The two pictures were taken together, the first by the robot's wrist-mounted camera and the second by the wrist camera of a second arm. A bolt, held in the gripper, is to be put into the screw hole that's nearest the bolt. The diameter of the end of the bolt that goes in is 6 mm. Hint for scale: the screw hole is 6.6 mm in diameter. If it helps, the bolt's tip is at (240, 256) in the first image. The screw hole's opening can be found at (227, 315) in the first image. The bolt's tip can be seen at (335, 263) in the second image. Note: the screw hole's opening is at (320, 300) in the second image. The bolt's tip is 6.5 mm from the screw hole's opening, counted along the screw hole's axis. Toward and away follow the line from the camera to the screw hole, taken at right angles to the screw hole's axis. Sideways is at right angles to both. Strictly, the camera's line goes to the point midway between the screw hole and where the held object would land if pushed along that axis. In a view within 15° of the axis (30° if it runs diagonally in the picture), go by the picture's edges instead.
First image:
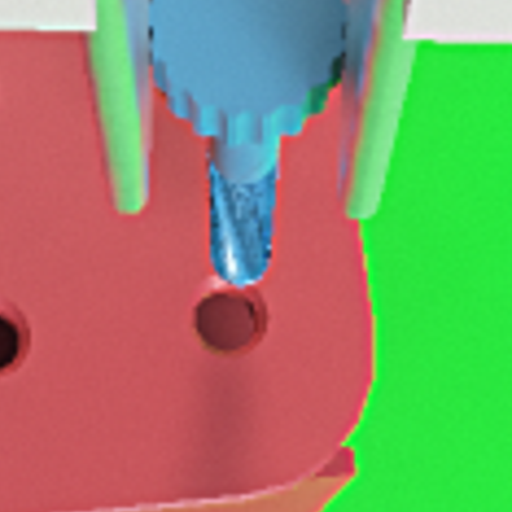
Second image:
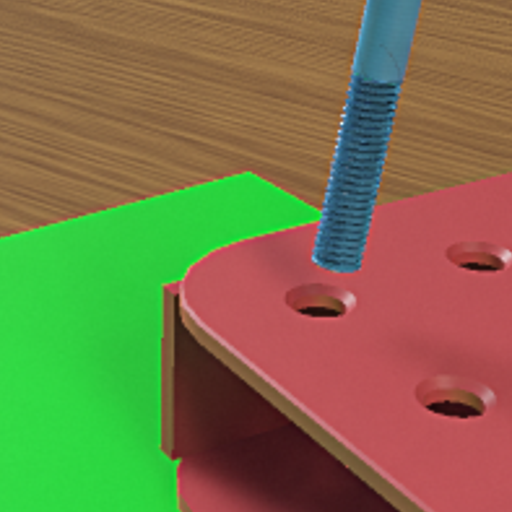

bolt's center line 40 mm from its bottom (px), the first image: (247, 38)
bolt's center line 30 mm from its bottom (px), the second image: (391, 13)
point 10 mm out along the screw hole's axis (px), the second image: (324, 224)
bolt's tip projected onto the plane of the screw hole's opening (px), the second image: (332, 313)
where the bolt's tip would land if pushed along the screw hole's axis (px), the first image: (228, 282)
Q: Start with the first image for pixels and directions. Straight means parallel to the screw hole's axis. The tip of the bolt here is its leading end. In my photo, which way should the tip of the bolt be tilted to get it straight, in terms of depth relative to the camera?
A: Toward the camera
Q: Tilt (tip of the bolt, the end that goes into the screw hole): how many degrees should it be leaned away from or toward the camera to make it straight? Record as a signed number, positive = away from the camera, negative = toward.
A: -5.5°
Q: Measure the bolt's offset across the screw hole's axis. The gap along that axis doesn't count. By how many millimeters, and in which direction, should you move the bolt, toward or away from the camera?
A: 3.1 mm toward the camera
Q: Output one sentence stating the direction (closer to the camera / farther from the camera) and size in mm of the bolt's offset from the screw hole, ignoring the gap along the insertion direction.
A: The bolt is 3.1 mm farther from the camera.
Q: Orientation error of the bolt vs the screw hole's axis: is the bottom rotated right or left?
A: right
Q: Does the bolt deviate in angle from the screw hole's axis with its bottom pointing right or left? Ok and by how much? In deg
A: right, 8.7°
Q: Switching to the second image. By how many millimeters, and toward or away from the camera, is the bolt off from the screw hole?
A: 3.0 mm toward the camera.
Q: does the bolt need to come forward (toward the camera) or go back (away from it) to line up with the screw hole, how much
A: back, 3.0 mm
